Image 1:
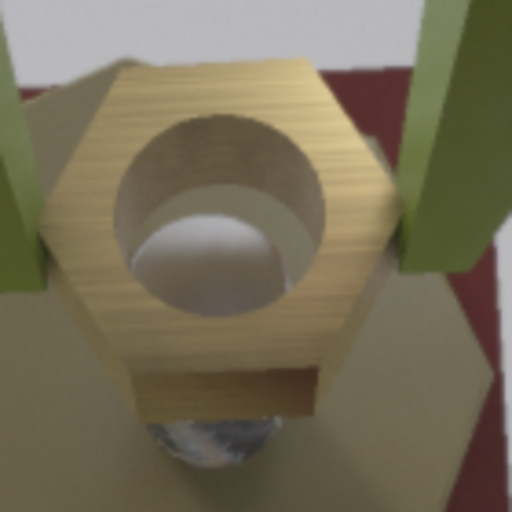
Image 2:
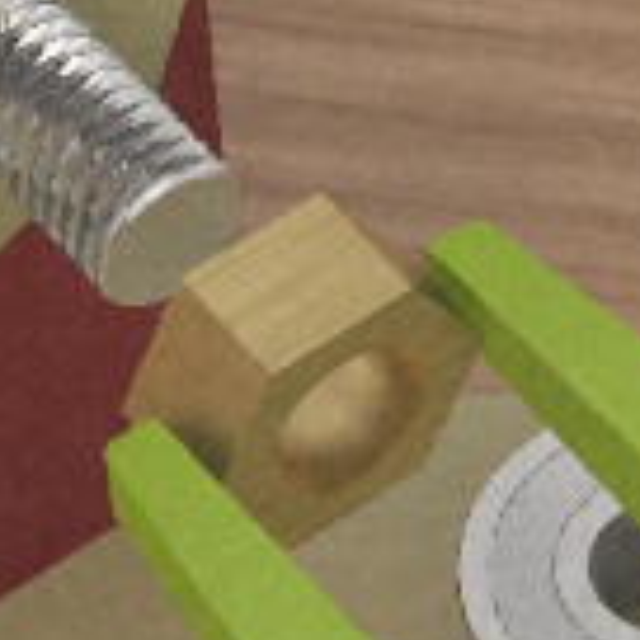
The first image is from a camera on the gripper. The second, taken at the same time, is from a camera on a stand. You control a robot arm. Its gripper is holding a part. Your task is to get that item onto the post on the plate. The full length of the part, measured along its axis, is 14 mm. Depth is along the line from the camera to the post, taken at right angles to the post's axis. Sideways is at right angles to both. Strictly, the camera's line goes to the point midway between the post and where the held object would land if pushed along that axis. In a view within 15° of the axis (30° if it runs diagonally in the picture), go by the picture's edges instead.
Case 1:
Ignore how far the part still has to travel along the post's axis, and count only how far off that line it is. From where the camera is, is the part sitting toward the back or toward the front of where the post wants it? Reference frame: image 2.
back
